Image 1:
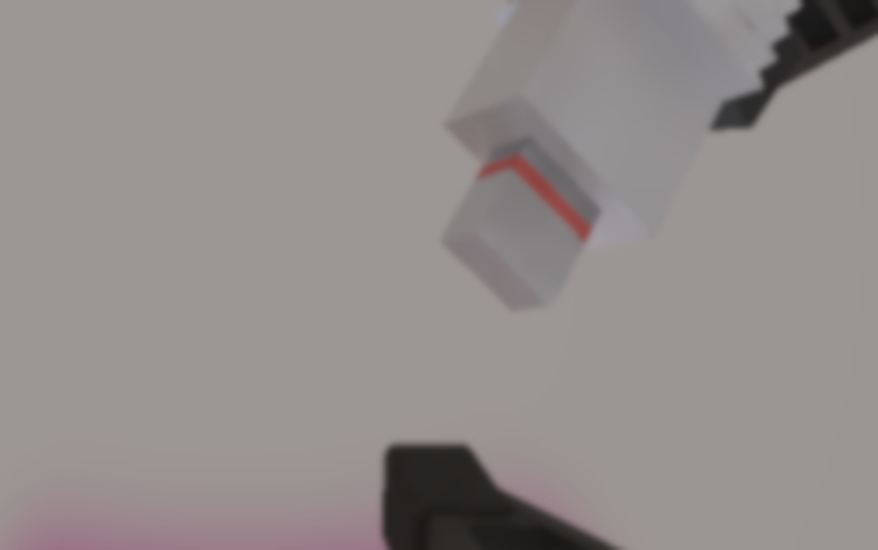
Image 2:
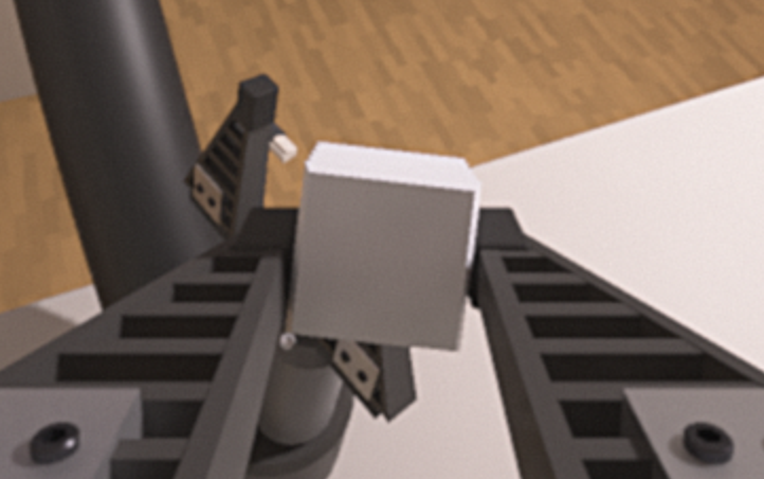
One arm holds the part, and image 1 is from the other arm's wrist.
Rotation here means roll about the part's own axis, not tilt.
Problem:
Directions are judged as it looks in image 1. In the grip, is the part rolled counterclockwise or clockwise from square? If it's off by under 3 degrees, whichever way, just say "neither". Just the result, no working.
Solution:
Counterclockwise

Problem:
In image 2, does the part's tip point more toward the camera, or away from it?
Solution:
Away

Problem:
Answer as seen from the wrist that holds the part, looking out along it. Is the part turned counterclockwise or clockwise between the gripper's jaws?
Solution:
Clockwise

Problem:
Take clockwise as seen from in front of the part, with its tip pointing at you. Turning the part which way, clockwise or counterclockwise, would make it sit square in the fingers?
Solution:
Clockwise

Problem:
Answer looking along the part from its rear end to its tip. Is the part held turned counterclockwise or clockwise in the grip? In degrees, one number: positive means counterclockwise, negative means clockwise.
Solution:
-6.6
